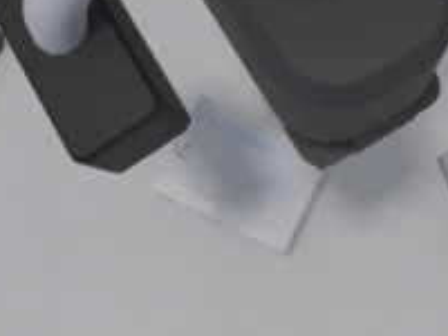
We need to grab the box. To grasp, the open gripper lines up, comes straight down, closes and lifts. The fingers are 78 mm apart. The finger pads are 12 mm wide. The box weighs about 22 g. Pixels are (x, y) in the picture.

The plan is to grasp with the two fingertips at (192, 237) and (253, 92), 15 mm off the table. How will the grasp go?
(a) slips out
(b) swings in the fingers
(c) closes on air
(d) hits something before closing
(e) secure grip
e
